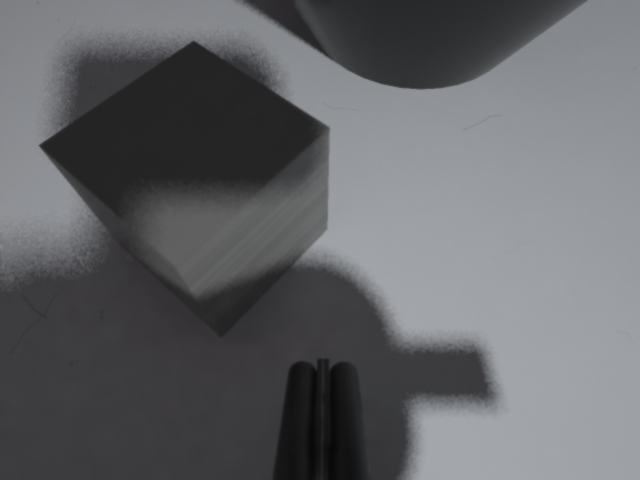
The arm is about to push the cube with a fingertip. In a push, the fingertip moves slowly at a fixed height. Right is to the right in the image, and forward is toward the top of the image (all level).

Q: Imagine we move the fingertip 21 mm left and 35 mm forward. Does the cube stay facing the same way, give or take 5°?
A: Yes.
